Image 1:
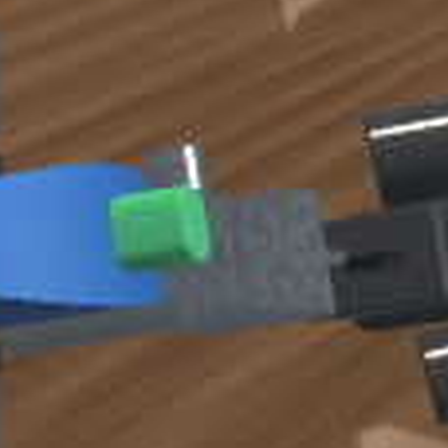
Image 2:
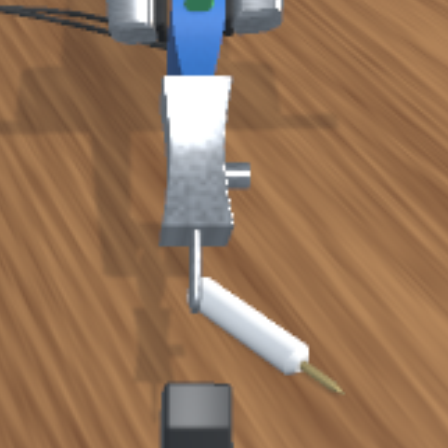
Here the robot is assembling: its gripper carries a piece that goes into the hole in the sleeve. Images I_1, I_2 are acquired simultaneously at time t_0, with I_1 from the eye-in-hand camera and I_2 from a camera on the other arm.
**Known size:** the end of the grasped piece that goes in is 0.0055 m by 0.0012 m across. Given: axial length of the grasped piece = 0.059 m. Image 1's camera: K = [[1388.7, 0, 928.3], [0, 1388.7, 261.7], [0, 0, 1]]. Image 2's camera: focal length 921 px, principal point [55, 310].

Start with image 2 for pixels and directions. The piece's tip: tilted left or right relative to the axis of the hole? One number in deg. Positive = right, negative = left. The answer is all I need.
0

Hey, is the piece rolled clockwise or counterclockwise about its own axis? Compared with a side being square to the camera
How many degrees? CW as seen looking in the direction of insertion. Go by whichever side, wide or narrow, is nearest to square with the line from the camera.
Can't tell exactly from this view: probably between 20 deg clockwise and 12 deg counterclockwise. A closer look or another angle would help.

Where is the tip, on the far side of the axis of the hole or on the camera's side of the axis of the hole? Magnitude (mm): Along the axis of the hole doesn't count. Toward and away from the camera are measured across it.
0 mm
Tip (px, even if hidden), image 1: [317, 261]
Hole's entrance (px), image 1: [372, 262]
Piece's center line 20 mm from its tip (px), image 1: [181, 261]
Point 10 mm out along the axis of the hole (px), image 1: [321, 262]
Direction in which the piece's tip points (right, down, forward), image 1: [0.00, 0.00, 1.00]
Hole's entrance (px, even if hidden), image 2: [194, 388]
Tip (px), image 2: [195, 310]
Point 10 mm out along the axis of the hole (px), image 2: [194, 313]
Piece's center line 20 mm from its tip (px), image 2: [194, 166]
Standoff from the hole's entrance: 10 mm
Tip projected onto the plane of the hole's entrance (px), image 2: [195, 388]
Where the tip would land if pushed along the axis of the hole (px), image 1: [371, 261]
